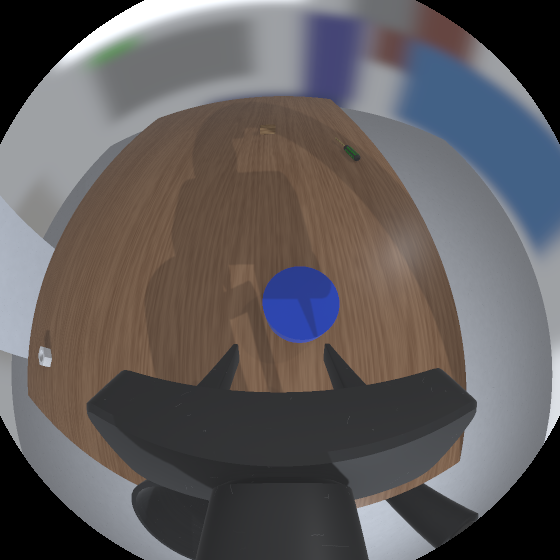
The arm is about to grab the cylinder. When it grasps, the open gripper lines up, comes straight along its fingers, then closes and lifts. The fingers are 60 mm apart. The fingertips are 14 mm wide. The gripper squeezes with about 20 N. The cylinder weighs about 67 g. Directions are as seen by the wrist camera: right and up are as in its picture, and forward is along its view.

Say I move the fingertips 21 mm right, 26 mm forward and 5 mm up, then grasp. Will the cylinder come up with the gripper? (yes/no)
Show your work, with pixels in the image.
Open fingertips: (270, 335) and (341, 333)
Their height above the table: 15 mm
Way in: clear.
The fingers overlap it by 9 mm from their tips.
They meet a corner or a slope.
That's too steep for friction to hold.
Answer: no

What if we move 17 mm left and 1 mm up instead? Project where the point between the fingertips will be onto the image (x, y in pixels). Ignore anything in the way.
(256, 351)

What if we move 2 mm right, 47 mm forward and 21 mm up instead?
(282, 312)

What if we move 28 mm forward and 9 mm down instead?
(281, 350)

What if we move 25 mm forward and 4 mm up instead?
(281, 337)
